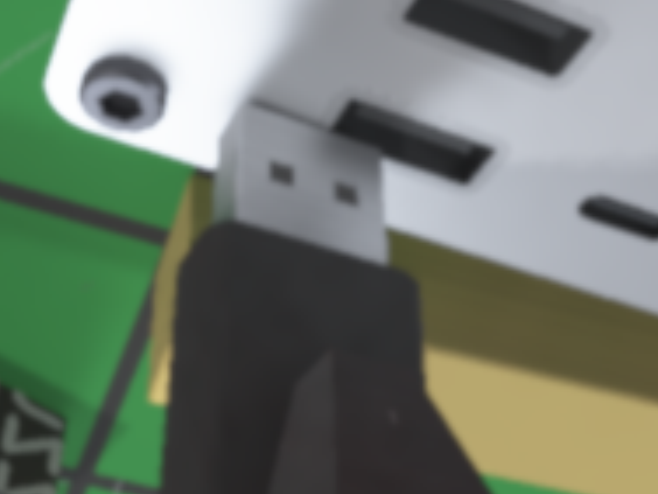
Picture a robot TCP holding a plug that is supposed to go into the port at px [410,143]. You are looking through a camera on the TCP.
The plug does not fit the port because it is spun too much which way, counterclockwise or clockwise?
clockwise
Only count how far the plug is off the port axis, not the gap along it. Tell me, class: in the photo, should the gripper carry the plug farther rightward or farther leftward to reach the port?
It should carry it farther rightward.
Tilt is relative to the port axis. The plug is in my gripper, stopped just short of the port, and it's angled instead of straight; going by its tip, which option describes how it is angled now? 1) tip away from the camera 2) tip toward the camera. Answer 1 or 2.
2
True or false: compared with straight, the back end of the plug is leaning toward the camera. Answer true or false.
false
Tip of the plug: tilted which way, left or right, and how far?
4° to the left
